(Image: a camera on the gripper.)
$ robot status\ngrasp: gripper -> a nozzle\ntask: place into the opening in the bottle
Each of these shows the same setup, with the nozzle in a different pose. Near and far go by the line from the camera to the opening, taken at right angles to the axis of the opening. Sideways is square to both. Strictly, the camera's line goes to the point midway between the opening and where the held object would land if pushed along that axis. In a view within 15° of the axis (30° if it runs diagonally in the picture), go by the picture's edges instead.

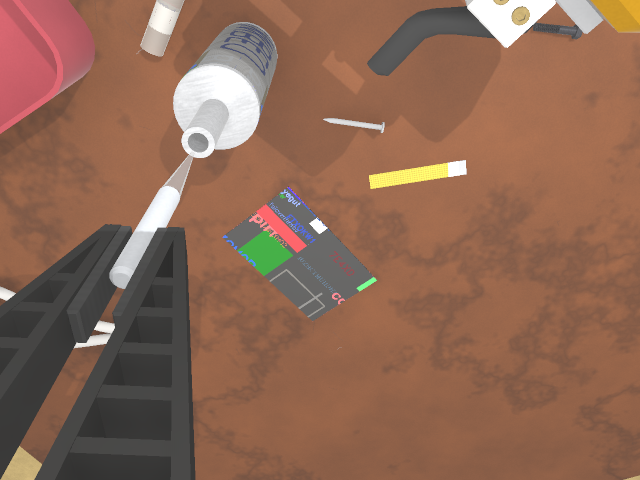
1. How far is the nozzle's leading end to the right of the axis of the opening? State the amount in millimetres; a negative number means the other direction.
0
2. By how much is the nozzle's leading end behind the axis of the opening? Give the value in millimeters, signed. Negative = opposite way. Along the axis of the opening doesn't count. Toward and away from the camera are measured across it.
0
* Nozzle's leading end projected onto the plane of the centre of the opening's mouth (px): [198, 143]

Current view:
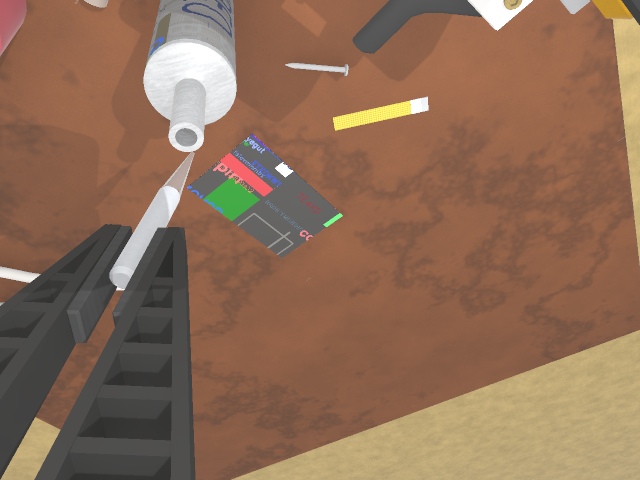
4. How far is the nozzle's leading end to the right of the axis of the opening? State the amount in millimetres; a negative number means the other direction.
2
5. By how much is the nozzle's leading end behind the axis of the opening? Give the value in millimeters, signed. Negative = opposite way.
2
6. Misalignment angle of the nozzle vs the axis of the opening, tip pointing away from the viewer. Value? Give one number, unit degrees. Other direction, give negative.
9
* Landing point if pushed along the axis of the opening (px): [193, 145]

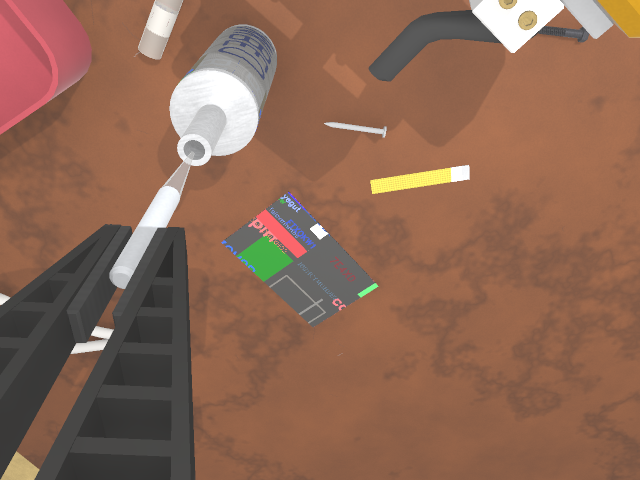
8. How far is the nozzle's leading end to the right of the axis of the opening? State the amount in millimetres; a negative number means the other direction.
0
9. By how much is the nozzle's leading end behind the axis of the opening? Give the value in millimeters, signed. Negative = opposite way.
0
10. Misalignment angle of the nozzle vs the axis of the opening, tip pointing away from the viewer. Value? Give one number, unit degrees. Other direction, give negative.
0
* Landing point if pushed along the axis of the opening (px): [194, 150]

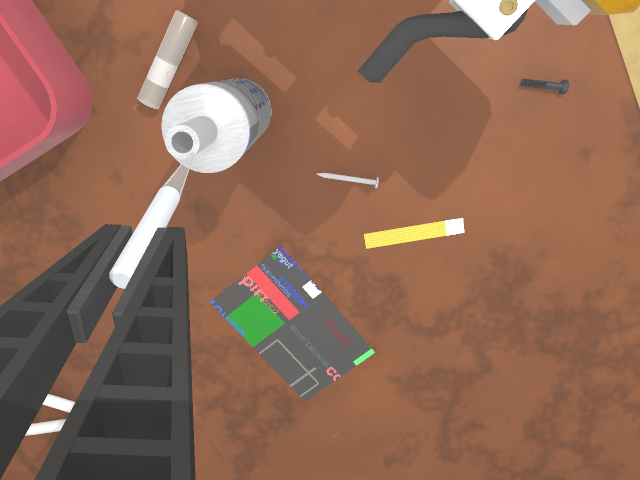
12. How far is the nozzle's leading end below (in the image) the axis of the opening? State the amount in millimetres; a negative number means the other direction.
4
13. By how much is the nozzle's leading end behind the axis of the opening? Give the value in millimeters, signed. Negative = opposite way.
-1
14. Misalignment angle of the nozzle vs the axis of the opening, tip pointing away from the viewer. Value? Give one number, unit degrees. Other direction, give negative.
-7
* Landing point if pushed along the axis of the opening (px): [193, 152]

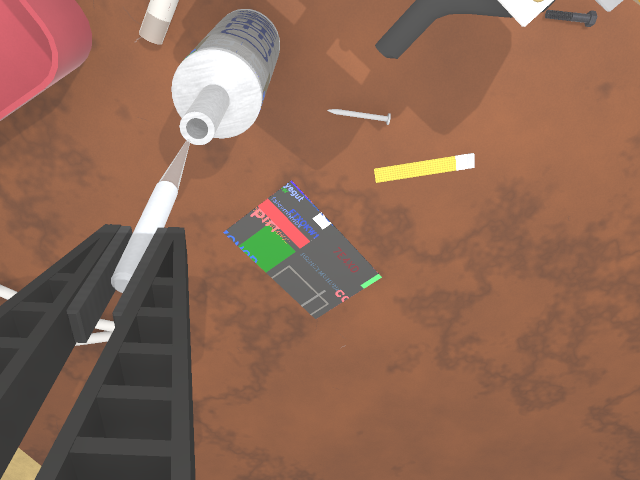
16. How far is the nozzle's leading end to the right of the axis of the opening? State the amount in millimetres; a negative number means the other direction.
0
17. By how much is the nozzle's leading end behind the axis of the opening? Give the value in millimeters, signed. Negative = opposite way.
4
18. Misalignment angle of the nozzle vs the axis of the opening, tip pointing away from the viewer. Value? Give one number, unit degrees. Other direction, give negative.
-4
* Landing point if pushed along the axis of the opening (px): [190, 137]
